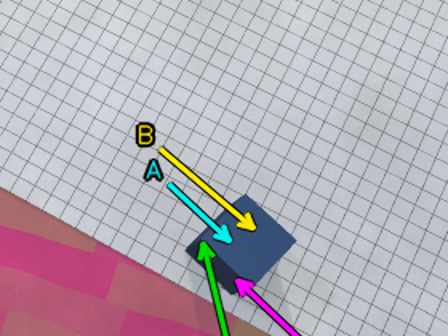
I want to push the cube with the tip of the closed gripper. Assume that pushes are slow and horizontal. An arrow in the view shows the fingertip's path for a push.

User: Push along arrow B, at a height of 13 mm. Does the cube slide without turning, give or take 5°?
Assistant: No
